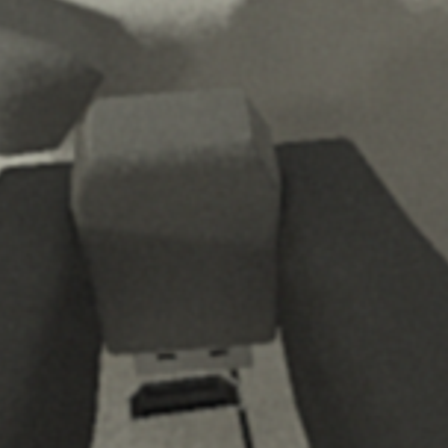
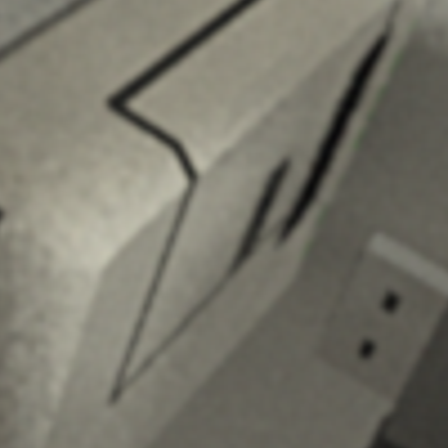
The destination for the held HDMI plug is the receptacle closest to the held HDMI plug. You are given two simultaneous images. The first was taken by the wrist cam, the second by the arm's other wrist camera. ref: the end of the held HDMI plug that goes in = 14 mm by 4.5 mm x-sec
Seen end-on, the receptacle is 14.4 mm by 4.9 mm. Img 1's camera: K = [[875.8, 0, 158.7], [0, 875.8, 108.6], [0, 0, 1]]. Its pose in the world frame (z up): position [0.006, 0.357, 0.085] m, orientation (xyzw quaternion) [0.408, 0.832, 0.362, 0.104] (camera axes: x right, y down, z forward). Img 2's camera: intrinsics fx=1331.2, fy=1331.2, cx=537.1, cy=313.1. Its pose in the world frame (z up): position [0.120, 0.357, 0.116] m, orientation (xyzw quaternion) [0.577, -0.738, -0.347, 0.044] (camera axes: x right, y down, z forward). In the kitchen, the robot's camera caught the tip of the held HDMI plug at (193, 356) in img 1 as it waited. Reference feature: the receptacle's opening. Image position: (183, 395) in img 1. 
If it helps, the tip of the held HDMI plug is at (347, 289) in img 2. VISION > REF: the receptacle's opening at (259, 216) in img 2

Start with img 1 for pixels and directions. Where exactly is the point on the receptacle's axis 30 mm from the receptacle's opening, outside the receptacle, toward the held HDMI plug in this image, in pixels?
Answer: (179, 256)

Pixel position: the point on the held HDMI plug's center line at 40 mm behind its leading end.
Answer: (169, 126)

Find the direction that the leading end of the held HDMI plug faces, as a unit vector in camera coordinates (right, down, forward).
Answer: [0.08, 0.71, 0.70]

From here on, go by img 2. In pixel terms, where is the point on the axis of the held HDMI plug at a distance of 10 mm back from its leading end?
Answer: (443, 345)

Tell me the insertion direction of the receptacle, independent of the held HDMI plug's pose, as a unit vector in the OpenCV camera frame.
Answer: [-0.84, -0.54, -0.03]

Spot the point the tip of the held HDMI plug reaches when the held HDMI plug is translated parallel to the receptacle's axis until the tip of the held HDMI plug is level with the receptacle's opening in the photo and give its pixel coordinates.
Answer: (253, 228)

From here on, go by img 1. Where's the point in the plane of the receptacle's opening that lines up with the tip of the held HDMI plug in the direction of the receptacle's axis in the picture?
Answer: (193, 397)

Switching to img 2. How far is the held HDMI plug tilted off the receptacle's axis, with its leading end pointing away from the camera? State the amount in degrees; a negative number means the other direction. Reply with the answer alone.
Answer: 2

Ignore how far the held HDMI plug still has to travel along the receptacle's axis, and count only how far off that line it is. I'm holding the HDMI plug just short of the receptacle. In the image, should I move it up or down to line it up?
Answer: up

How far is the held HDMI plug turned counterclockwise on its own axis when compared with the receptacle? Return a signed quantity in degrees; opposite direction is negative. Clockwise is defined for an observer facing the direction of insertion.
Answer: -5

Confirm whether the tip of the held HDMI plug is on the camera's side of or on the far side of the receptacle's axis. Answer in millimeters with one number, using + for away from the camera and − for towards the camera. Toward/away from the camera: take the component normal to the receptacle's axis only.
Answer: 0.6

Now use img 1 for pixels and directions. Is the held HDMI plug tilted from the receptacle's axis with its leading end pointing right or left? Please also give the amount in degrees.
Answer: right, 3°
